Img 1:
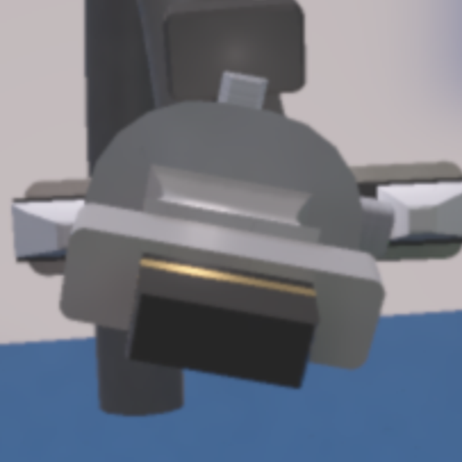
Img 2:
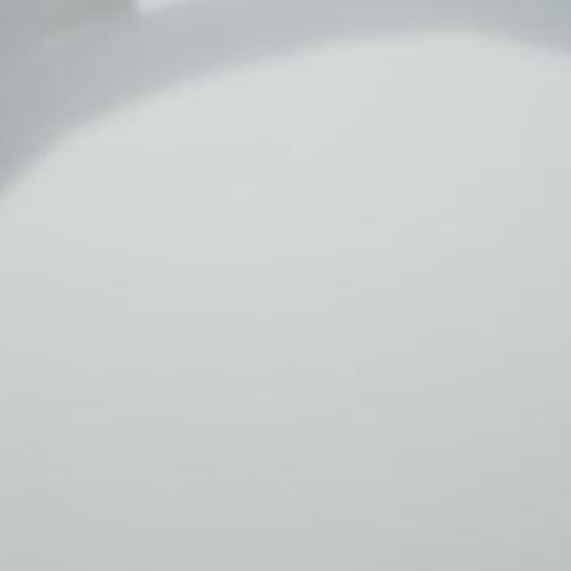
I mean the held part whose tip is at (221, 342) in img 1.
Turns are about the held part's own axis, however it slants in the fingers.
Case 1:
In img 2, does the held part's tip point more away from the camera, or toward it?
away

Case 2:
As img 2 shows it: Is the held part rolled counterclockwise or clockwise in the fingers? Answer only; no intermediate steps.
counterclockwise

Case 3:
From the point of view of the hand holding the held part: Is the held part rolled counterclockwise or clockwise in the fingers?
counterclockwise

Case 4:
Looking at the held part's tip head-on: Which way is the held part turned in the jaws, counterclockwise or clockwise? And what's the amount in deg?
clockwise, 13 deg

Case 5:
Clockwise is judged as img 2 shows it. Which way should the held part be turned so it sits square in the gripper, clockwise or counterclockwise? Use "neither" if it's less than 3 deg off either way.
clockwise
